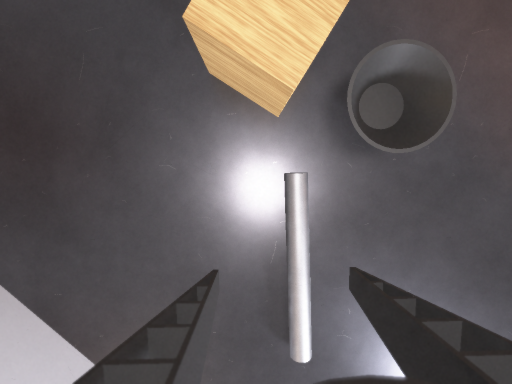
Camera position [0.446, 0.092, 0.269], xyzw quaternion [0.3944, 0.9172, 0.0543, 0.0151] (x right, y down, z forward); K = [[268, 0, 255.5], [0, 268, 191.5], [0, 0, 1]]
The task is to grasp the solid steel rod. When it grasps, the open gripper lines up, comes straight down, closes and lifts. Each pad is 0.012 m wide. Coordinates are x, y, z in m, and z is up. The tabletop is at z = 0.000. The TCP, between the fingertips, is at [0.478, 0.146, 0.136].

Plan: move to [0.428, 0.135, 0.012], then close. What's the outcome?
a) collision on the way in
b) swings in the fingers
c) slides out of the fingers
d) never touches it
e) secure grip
b

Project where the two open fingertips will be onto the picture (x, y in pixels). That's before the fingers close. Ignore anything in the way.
[261, 180] and [331, 179]

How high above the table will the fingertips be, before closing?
0.012 m
